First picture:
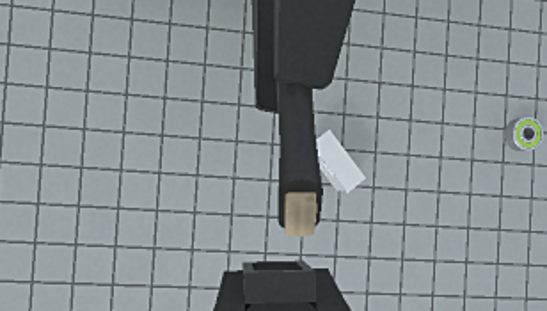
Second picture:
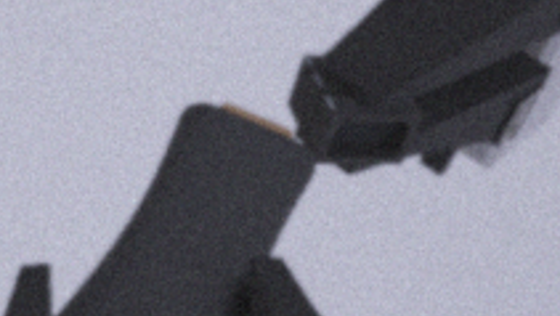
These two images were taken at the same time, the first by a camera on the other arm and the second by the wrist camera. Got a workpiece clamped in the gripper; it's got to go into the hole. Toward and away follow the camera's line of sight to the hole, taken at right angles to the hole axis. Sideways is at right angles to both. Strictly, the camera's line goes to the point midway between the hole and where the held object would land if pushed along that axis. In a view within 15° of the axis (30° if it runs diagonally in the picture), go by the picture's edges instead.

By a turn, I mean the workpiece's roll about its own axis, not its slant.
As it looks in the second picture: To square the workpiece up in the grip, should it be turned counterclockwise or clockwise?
Counterclockwise
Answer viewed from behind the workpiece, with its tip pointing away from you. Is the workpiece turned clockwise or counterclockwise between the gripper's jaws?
Clockwise
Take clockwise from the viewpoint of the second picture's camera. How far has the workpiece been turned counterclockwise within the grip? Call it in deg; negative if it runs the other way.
-13
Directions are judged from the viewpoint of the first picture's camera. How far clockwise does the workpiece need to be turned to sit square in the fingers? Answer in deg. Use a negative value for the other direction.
13
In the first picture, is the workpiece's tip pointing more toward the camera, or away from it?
Toward
